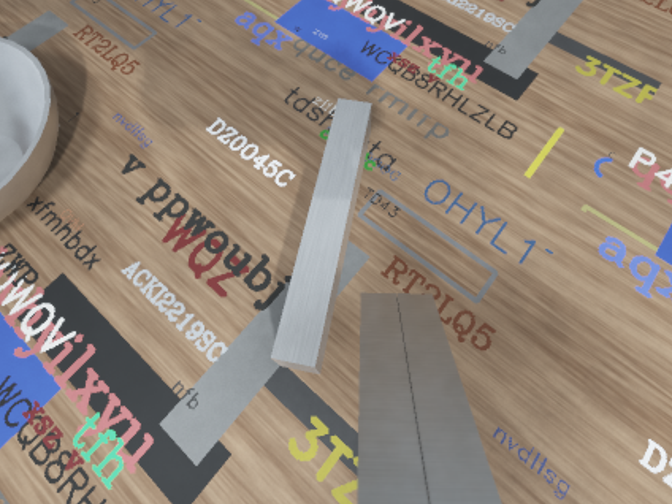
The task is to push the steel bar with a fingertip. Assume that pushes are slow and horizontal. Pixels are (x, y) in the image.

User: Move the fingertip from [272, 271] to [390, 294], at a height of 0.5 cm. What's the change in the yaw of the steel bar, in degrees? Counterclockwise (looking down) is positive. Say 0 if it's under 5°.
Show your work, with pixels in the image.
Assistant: In the image, it goes mostly right.
The center of mass is at [330, 224]. Projected to the push's height, it's at [331, 230].
The push's line passes below the center of mass.
Pushing right, below the center of mass, turns it counterclockwise.
Answer: 42
